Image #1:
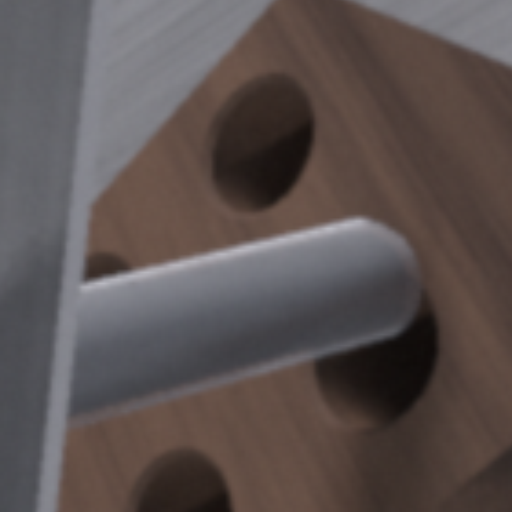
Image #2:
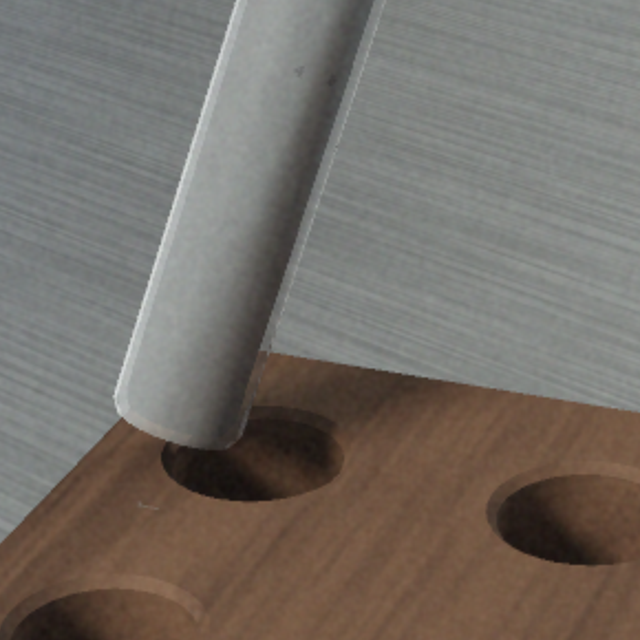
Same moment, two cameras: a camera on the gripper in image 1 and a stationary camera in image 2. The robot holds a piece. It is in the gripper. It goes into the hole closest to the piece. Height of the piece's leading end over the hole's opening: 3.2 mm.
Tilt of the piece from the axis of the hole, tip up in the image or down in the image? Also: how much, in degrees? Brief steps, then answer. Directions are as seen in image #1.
Tip at (374, 277)
30 mm back along its center line: (143, 338)
If it were straight, that would be at (131, 197)
The difference has a component of 130.7 px down in the image
At about 11.4 px/mm, that's 130.7 / 11.4 = 11.5 mm
Its tail end leans asin(11.5 / 30) = 23° that way, so its tip points up in the image
=> 23° up
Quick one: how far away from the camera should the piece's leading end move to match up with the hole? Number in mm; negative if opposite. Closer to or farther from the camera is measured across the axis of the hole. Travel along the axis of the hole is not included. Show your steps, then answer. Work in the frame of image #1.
Image #1: tip at (374, 277), hole at (368, 350)
Image #2: tip at (174, 425), hole at (257, 452)
Let g be the gap along the axis, d the offset away from image #1's camera, and s the offset downward in image #1
s ≈ -6.9 mm
In image #1 it looks 1.5 mm out along the axis: 0.69 g + 0.72 d + 0.02 s = 1.5
In image #2 it looks 2.6 mm out along the axis: 0.87 g - 0.49 d + 0.09 s = 2.6
Solving: g = 3.2 mm, d = -0.8 mm
=> 0.8
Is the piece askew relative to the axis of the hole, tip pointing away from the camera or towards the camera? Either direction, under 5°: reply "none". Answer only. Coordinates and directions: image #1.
away
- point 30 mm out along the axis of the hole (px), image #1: (128, 277)
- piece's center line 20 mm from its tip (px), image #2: (246, 202)
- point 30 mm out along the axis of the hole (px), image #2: (240, 123)
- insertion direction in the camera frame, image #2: [0.05, 0.82, 0.56]
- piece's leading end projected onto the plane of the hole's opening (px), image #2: (176, 458)
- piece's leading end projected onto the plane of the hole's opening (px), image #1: (398, 284)
